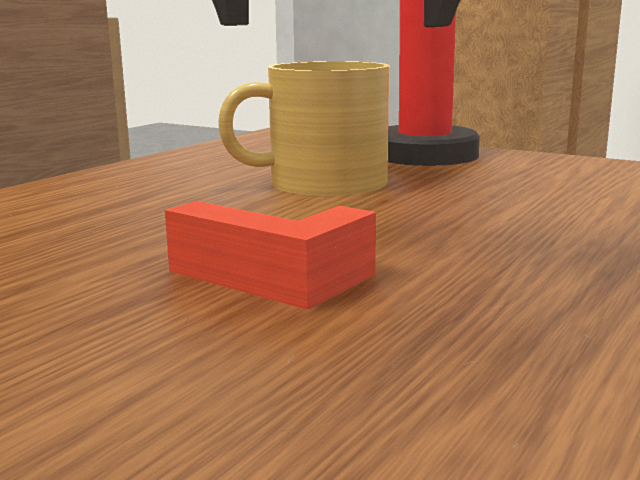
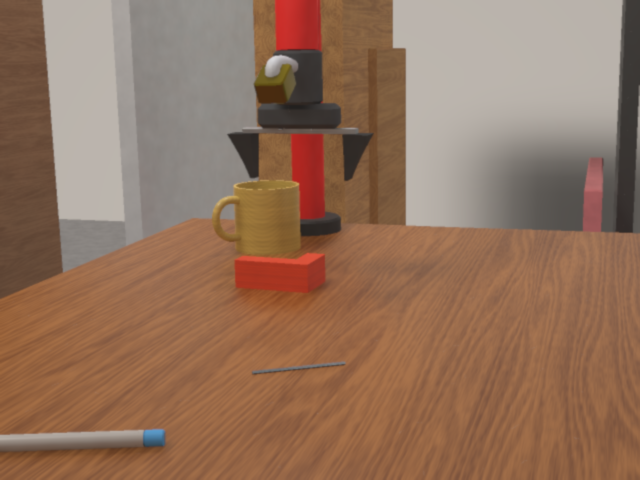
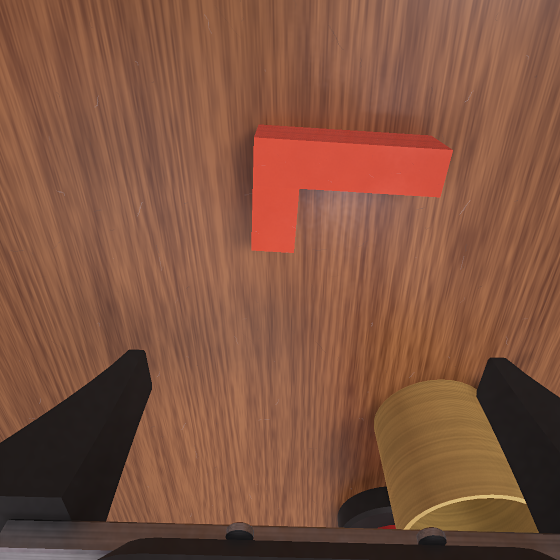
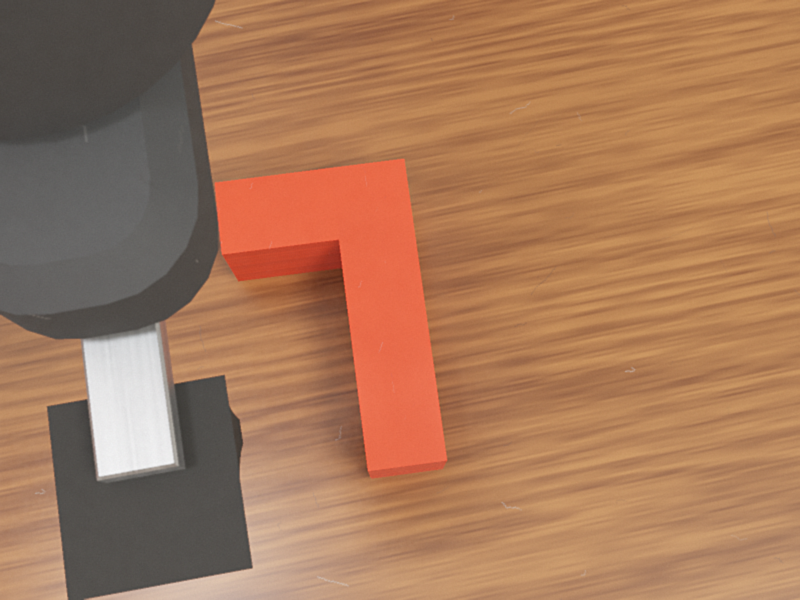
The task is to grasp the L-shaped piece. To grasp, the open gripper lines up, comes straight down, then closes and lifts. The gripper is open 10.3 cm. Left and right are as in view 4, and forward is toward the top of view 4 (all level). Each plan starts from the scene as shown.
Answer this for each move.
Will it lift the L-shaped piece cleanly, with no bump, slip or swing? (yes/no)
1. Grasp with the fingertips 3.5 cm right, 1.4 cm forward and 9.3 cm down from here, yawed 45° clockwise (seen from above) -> yes
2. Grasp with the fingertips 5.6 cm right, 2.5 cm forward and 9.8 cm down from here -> no
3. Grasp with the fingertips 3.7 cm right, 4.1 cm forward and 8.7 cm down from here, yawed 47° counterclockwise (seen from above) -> no
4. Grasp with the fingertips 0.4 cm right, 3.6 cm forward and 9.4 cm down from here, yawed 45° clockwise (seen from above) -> no
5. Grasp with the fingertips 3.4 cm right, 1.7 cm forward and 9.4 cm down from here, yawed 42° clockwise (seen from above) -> yes
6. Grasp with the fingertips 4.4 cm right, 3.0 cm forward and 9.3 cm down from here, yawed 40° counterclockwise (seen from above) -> no
